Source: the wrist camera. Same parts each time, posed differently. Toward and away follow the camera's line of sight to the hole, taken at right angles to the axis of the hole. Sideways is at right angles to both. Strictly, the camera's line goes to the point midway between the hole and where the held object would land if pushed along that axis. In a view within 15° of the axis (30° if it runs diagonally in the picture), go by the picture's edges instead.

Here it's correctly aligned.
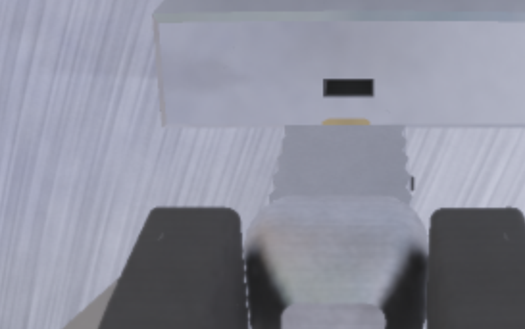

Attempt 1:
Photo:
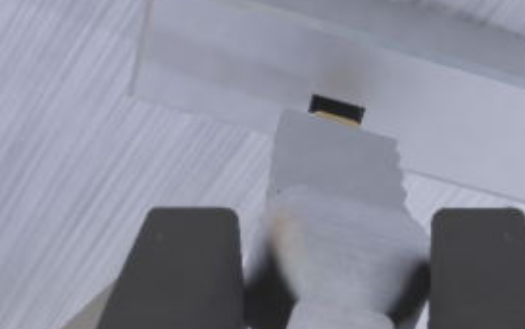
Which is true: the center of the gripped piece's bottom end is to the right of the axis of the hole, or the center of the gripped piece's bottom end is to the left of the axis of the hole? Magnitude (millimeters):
0 mm

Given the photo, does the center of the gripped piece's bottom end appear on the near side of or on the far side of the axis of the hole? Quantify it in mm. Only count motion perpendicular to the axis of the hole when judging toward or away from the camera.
0 mm

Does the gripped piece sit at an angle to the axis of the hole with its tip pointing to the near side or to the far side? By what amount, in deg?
0 deg
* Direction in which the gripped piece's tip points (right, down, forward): [-0.04, -0.41, 0.91]

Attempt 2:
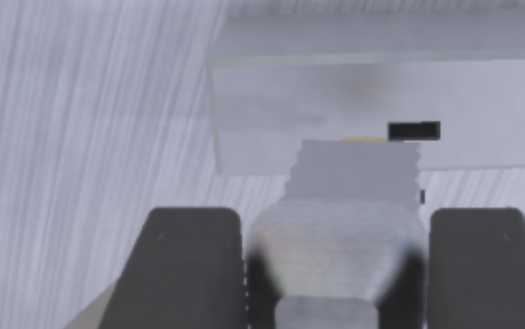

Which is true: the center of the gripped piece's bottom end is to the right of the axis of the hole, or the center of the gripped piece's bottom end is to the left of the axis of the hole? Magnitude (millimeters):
Left, 8 mm

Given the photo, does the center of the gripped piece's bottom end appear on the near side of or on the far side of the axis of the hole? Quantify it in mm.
Near side, 2 mm

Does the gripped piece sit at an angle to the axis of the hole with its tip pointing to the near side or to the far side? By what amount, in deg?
Far side, 4 deg
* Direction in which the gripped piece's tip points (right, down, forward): [0.06, -0.34, 0.94]

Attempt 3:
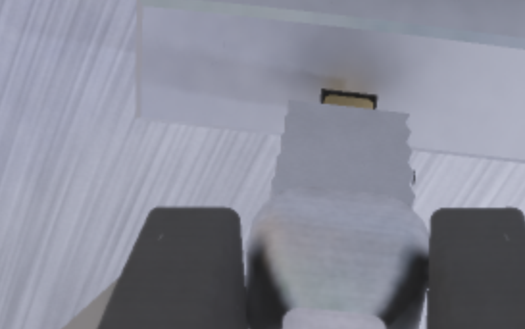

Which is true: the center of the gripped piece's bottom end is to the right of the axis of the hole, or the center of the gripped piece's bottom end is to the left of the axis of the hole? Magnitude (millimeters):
0 mm

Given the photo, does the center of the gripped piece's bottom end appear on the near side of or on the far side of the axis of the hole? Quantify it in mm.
0 mm

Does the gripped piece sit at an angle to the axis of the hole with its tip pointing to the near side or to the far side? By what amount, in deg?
0 deg
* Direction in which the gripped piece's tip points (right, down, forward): [0.01, -0.47, 0.88]

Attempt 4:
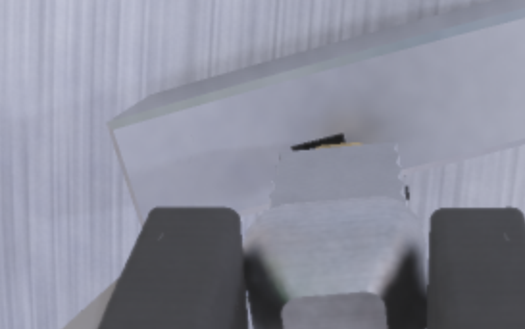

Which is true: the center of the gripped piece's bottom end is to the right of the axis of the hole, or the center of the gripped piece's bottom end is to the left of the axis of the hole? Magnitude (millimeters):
Right, 4 mm

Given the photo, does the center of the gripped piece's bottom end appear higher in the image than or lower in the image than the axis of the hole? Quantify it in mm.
Higher, 1 mm

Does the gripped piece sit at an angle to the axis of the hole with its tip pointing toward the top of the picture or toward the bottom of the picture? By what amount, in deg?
Up, 5 deg
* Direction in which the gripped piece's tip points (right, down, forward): [-0.02, -0.32, 0.95]

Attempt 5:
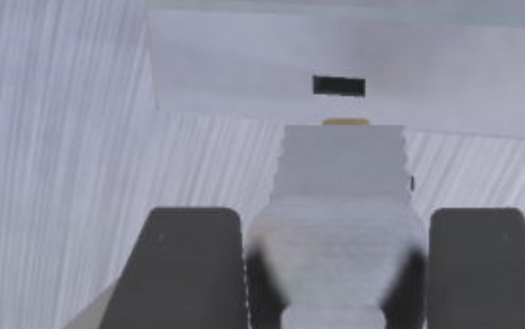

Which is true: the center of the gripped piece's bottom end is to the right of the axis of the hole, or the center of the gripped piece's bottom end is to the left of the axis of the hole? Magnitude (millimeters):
Right, 4 mm

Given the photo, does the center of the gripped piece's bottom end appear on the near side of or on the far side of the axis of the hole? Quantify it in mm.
Far side, 1 mm

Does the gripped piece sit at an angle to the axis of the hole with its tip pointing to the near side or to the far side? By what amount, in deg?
Far side, 9 deg
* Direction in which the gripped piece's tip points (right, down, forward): [0.00, -0.40, 0.92]

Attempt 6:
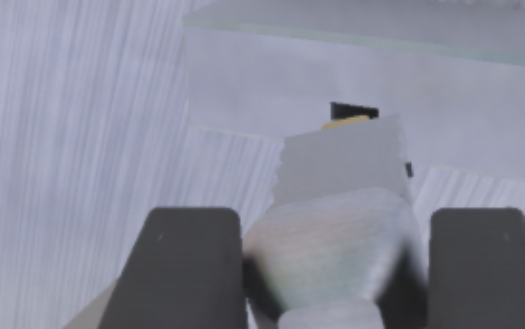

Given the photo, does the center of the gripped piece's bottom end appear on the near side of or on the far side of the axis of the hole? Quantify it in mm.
Near side, 4 mm

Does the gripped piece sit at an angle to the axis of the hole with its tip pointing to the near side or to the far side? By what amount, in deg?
Far side, 16 deg
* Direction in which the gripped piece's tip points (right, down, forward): [0.00, -0.40, 0.92]
